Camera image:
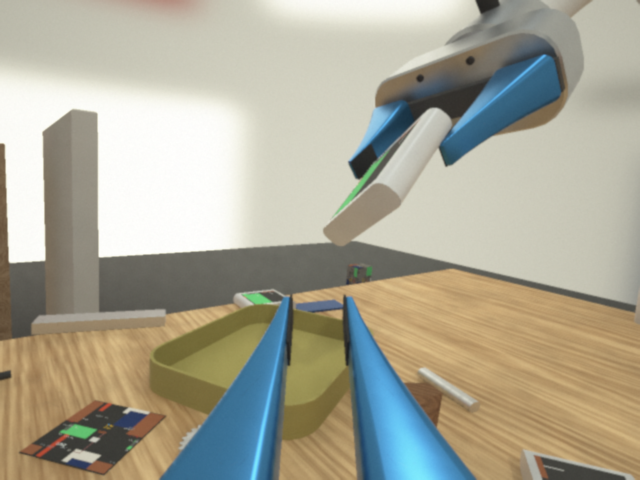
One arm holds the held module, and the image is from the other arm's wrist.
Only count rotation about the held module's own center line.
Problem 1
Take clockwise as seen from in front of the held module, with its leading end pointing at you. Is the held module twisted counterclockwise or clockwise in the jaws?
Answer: counterclockwise
